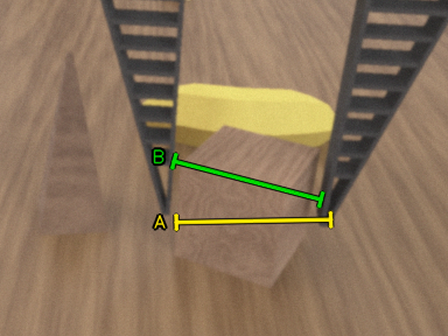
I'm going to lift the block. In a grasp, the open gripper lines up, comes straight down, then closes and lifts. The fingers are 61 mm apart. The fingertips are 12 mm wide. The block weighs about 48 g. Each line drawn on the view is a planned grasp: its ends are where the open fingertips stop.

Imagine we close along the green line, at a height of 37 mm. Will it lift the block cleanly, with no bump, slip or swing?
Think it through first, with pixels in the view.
Open fingertips: (174, 161) and (320, 199)
Way in: clear.
The fingers overlap it by 7 mm from their tips.
Width at the pads: 42 mm
Once gripped, the pads press on it head-on.
Weight: about 48 g
Center of mass: (246, 202), 8 mm horizontally from the middle of where it's gripped
The pads can hold that.
Answer: Yes.
